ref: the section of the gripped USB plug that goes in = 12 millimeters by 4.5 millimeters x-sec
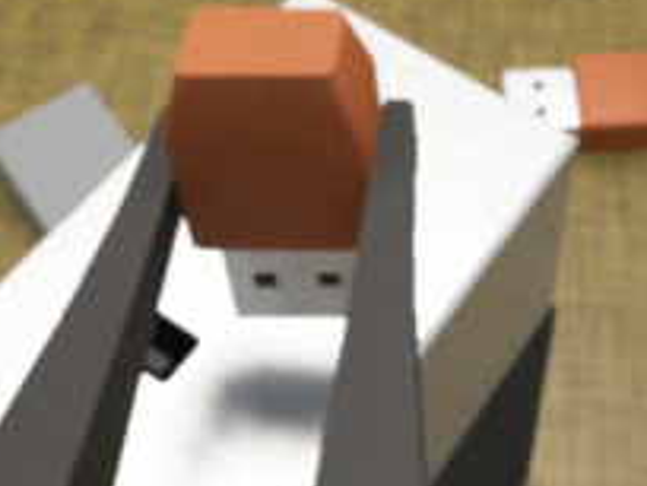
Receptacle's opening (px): [131, 327]
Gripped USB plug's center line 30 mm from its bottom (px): [264, 53]
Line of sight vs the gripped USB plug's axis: 37 deg
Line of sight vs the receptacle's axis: 29 deg
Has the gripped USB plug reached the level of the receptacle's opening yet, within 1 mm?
No
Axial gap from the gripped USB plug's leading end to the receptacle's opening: 10.0 mm
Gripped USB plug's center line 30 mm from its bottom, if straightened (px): [298, 93]
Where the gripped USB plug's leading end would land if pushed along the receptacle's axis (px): [312, 353]
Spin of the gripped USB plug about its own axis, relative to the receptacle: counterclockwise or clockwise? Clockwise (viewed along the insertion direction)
Counterclockwise
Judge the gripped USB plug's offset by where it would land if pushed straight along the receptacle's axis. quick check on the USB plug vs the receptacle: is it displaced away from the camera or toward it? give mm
toward the camera, 6.7 mm
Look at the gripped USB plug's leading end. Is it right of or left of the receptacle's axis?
Right
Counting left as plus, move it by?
15.3 mm
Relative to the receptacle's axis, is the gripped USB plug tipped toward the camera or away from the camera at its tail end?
Away
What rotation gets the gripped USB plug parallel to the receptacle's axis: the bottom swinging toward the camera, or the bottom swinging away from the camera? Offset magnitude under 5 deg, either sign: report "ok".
Away
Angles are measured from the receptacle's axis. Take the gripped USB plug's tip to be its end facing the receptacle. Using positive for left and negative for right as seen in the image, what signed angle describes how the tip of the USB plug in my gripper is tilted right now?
-4°
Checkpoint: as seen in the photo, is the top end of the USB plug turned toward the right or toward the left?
left
